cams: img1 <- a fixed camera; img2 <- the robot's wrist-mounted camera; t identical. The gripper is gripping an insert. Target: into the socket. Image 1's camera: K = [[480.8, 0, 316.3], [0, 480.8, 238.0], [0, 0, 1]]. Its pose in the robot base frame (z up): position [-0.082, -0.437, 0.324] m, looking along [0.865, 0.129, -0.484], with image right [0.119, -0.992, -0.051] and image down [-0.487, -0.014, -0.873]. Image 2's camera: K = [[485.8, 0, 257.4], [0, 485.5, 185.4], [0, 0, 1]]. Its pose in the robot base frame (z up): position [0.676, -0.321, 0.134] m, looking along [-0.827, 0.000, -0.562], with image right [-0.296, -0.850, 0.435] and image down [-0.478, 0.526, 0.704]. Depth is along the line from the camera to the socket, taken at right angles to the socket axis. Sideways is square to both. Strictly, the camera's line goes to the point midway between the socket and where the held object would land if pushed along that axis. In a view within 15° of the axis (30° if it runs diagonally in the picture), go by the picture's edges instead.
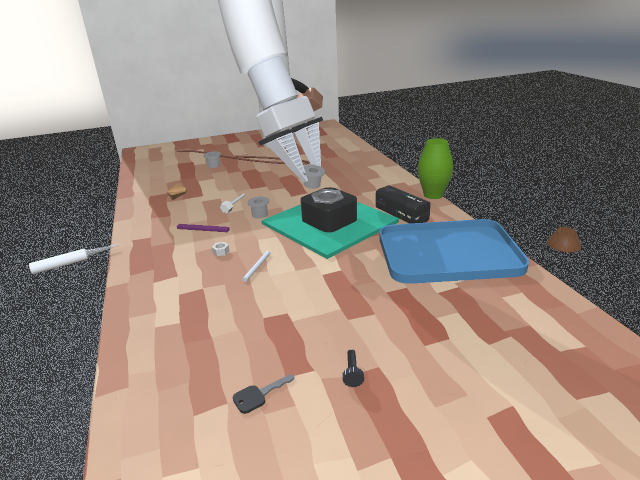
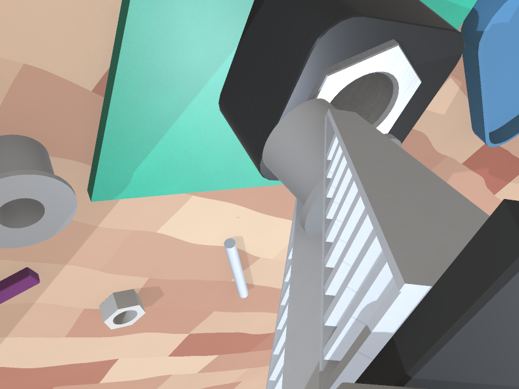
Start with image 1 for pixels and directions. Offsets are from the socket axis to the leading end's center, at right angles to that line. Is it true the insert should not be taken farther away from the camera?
Yes

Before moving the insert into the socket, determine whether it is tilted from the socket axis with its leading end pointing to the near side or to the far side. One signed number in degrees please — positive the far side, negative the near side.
8

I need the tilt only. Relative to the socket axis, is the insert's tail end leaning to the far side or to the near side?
Near side

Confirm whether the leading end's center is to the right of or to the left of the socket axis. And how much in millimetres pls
Left, 21.3 mm

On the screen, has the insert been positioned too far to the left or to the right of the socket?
It has been positioned too far to the left.

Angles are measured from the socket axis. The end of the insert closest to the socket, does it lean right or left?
It leans left.
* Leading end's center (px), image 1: (312, 184)
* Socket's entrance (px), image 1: (327, 195)
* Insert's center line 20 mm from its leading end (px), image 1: (313, 172)
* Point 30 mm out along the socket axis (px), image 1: (326, 175)
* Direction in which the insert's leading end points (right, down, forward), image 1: [-0.10, 0.79, 0.60]
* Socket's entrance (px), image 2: (359, 110)
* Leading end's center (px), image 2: (297, 135)
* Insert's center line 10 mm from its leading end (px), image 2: (320, 157)
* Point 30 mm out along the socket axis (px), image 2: (417, 174)
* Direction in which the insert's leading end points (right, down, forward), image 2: [-0.60, -0.66, 0.45]
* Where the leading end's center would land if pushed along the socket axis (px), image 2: (282, 115)
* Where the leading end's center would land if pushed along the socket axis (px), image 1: (312, 190)
